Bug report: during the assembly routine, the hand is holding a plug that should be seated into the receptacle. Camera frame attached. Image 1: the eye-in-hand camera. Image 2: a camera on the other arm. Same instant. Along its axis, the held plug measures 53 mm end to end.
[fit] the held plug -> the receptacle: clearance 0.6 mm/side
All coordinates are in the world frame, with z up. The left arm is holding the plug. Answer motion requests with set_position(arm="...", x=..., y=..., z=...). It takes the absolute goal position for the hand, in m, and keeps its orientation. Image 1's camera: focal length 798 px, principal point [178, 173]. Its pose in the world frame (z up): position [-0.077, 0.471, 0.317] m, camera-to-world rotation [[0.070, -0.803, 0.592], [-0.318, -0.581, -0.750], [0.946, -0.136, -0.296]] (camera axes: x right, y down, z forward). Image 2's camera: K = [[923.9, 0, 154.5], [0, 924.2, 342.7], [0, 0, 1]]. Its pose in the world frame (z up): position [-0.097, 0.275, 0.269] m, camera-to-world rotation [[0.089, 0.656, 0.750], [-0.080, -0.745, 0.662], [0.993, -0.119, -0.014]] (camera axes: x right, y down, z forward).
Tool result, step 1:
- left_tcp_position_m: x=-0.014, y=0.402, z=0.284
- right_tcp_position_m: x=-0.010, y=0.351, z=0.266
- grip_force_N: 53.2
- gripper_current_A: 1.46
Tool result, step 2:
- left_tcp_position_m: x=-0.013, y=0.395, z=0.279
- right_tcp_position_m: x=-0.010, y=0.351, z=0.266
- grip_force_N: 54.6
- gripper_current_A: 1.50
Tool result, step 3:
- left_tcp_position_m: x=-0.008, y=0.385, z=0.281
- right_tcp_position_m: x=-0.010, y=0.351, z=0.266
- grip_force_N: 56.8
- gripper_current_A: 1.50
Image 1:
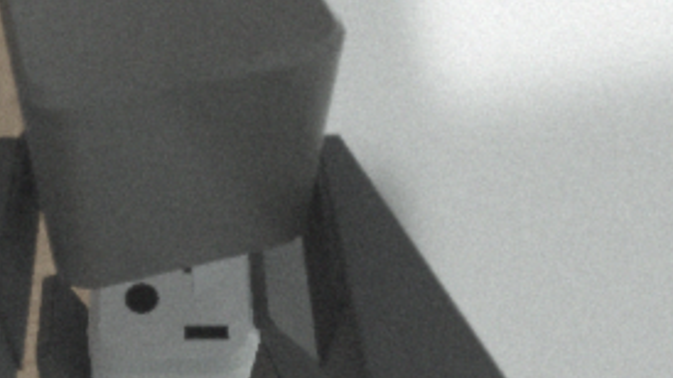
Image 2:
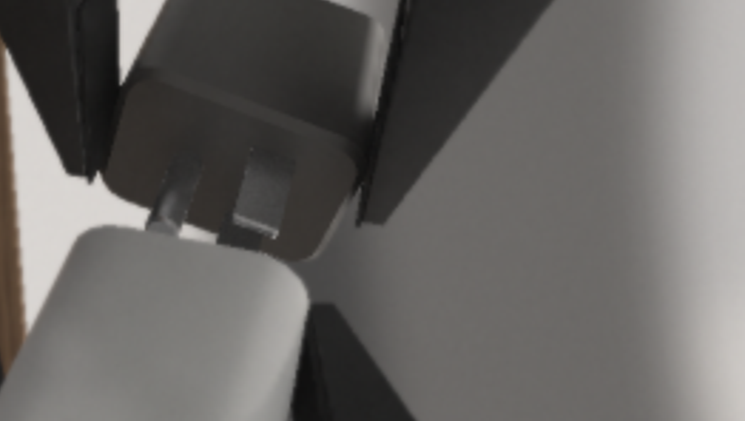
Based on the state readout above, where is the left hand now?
x=-0.008, y=0.385, z=0.281
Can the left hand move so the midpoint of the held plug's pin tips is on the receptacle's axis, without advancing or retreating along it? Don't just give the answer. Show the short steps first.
Now at x=-0.008, y=0.385, z=0.281
Move by x=-0.001, y=-0.001, z=0.001
x: -0.008 - 0.001 = -0.009
y: 0.385 - 0.001 = 0.384
z: 0.281 + 0.001 = 0.282
=> set_position(arm="left", x=-0.009, y=0.384, z=0.282)
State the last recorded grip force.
56.8 N
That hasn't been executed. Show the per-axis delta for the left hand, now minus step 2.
x=0.005, y=-0.010, z=0.002
